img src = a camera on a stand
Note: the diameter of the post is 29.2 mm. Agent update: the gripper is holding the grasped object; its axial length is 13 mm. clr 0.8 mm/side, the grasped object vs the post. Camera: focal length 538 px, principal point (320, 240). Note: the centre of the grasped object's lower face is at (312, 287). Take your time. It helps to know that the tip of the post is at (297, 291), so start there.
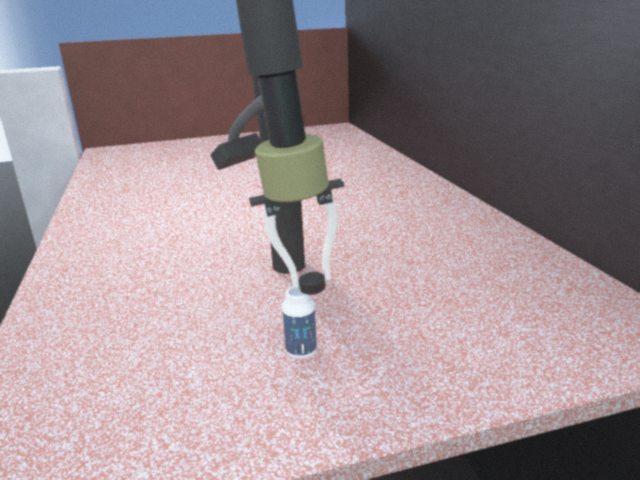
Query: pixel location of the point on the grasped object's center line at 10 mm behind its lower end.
(311, 280)

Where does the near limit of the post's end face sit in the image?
(297, 297)

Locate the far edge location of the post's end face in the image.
(297, 286)

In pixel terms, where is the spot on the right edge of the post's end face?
(308, 291)

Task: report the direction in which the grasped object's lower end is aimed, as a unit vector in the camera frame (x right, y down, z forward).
[0.12, 0.88, 0.46]

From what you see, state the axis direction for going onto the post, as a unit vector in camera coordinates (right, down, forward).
[0.04, 0.91, 0.41]

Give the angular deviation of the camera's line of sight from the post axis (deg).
61°

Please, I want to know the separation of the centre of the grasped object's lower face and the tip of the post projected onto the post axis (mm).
2.5 mm

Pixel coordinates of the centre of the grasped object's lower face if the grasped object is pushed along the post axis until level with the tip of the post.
(312, 289)

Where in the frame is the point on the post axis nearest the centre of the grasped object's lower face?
(297, 290)

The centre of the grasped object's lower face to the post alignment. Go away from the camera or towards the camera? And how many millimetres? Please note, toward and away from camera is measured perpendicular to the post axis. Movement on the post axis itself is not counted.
Can't tell exactly from this view: somewhere between 7.0 mm towards and 4.0 mm away. A closer look or another angle would help.

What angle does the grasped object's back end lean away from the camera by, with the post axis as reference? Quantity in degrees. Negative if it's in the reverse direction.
-3

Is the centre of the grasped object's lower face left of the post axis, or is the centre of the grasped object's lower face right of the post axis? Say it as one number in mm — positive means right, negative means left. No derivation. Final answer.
+19.7

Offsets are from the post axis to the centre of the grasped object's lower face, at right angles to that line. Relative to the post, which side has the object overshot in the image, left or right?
Right

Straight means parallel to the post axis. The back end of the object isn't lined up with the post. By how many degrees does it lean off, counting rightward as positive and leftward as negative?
-5°

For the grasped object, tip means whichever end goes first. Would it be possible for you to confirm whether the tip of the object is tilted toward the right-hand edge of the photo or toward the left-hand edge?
It is tilted toward the right-hand edge.
